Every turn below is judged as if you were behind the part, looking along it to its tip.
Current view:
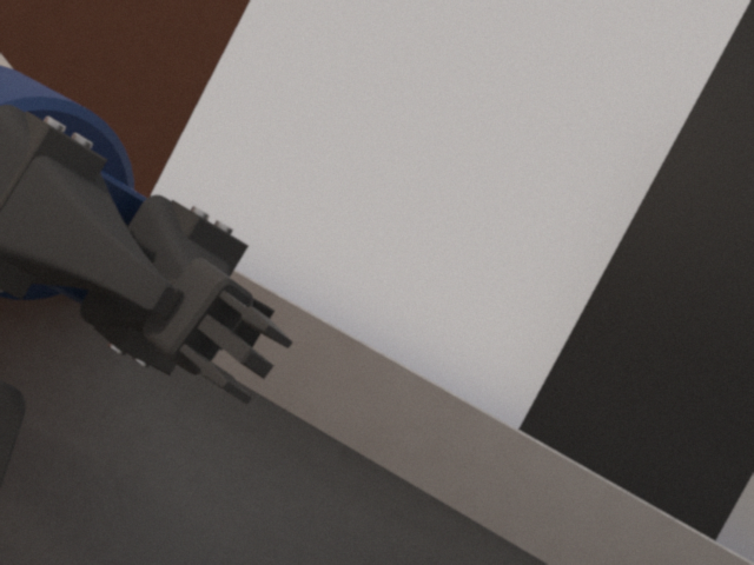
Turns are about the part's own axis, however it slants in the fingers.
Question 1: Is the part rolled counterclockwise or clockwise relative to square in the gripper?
counterclockwise

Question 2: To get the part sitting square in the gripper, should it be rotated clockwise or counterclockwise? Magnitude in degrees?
clockwise, 5°
